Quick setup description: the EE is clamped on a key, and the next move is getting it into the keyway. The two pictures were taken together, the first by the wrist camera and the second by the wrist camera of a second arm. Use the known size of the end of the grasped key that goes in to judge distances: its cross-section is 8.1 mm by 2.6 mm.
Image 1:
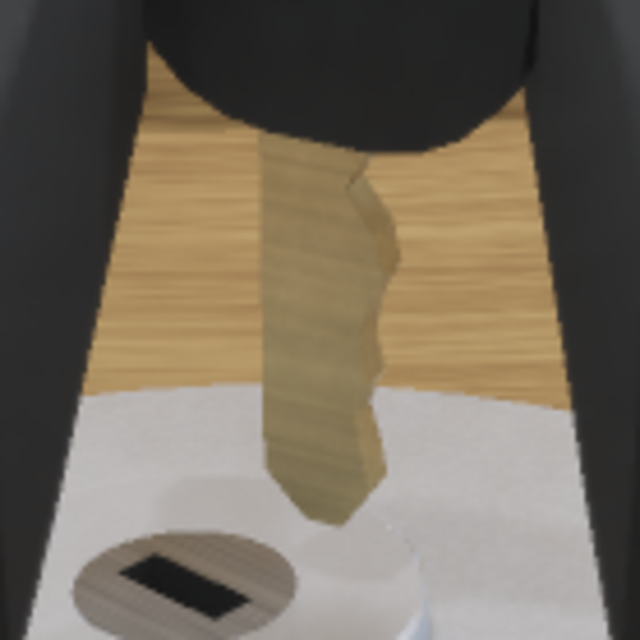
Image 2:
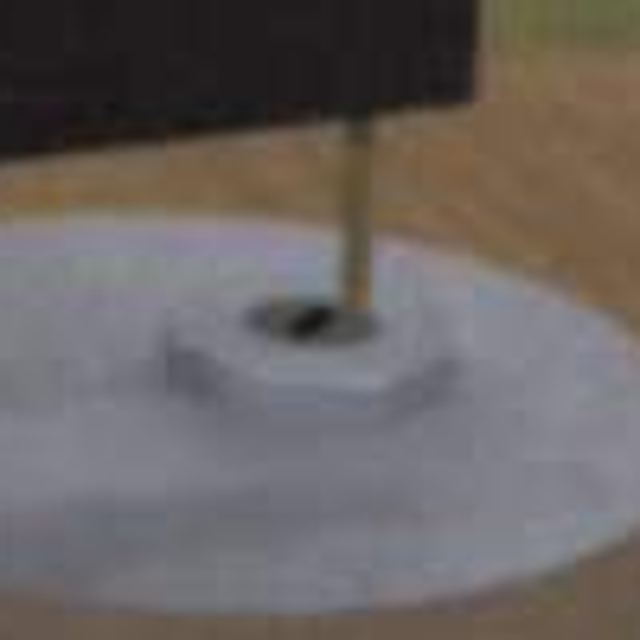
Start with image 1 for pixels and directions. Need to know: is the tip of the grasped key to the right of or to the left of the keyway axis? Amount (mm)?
Right, 9 mm
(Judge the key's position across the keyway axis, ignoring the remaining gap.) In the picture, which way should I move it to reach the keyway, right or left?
left
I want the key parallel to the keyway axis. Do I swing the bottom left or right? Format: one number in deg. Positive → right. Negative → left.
2
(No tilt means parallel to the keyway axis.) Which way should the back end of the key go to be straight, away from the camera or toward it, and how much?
Away from the camera, 5 degrees.
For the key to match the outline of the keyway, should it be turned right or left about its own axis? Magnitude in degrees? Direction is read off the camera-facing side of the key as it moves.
Left, 17 degrees
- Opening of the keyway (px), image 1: (184, 586)
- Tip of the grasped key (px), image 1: (332, 512)
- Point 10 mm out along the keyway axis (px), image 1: (174, 449)
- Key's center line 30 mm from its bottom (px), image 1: (332, 74)
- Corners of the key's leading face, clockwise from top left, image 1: (324, 497), (359, 506), (341, 528), (305, 518)
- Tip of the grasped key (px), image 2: (354, 309)
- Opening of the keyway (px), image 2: (312, 322)
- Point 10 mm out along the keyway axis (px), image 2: (321, 227)
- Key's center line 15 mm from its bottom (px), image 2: (359, 165)
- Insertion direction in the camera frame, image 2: [-0.10, 0.99, 0.13]
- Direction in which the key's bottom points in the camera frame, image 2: [-0.05, 0.98, 0.19]
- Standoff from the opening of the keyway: 5 mm
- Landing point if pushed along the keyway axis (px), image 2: (350, 357)
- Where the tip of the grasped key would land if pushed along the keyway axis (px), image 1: (336, 579)
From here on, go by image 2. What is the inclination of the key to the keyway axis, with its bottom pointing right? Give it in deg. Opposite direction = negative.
3
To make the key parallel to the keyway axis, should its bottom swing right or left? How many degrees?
Left, 3 degrees
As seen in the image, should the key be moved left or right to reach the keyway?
Left
